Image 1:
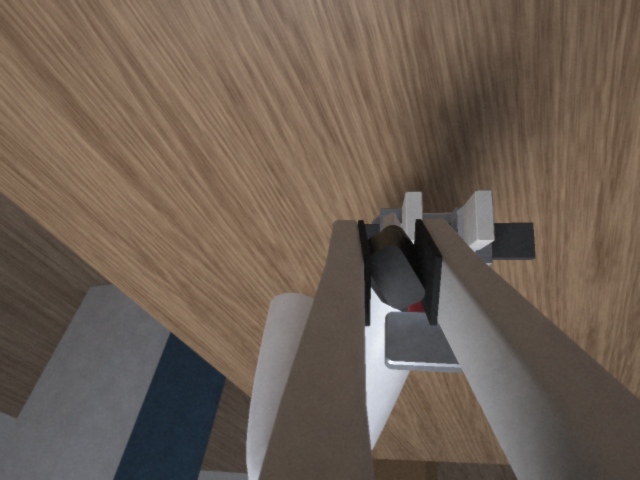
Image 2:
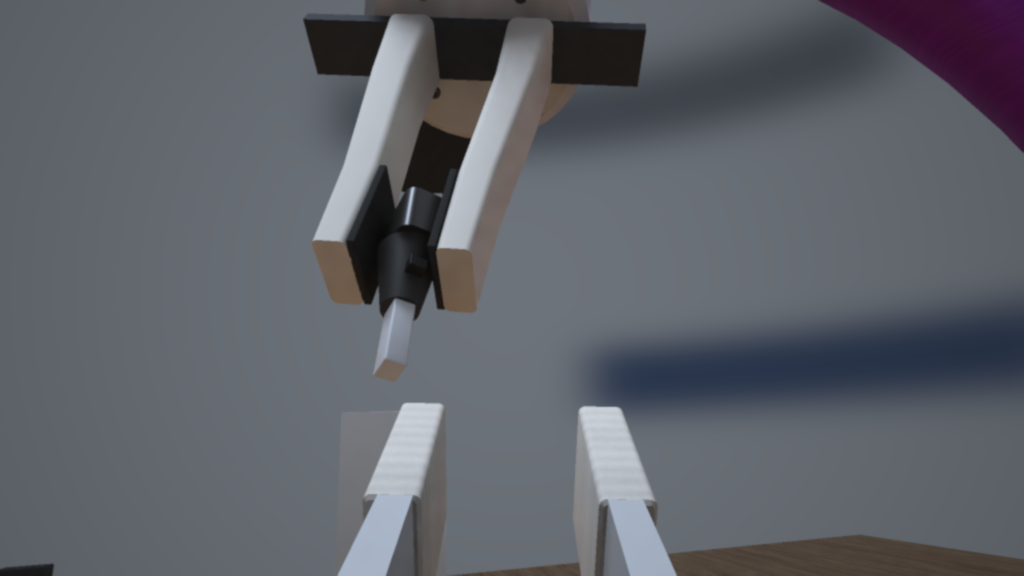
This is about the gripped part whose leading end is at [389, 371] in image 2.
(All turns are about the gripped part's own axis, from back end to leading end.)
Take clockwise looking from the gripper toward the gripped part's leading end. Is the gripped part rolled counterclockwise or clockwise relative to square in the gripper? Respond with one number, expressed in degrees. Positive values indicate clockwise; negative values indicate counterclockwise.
-30
